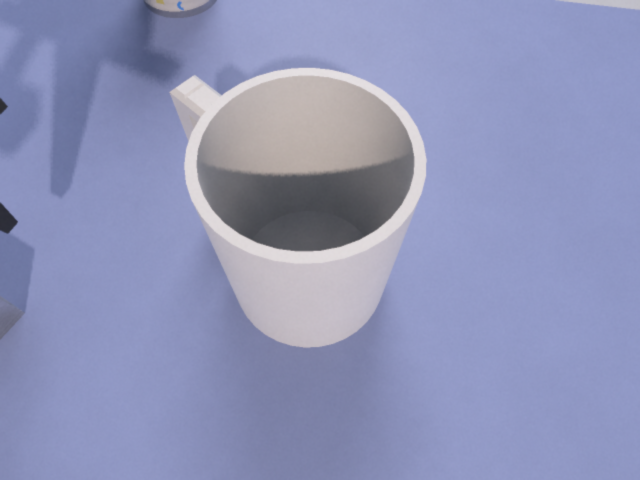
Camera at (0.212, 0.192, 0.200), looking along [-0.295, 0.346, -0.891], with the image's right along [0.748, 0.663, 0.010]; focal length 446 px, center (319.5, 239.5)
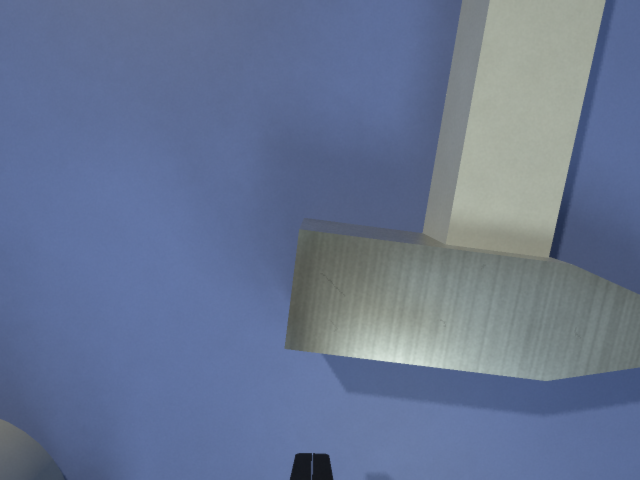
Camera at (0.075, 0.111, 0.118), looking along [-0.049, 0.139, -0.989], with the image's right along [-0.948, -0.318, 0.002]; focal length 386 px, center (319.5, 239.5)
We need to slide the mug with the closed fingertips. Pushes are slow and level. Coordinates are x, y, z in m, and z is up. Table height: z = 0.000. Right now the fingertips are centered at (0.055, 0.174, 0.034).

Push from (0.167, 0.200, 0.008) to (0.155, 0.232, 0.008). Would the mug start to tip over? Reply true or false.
false
